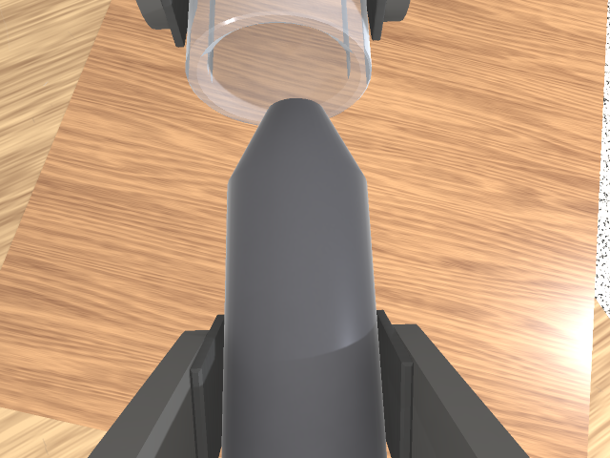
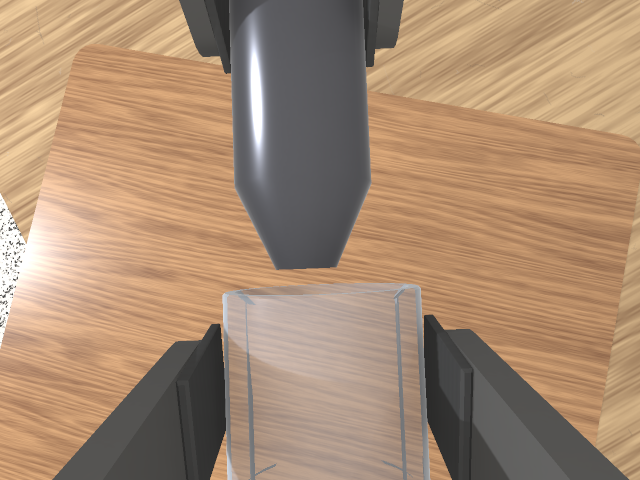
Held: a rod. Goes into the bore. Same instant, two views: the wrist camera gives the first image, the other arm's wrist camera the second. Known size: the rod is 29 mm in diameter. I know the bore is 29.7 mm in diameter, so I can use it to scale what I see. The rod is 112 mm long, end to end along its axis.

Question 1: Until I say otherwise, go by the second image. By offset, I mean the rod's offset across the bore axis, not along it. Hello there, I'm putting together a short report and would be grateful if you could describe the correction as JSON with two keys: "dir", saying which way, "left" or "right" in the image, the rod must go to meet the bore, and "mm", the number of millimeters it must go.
{"dir": "right", "mm": 2.9}
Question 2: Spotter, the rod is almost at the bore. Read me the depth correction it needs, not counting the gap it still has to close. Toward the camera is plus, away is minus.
+6.3 mm
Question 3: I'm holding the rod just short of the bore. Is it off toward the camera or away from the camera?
It's off away from the camera.
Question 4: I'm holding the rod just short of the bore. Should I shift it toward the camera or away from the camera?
I should shift it toward the camera.
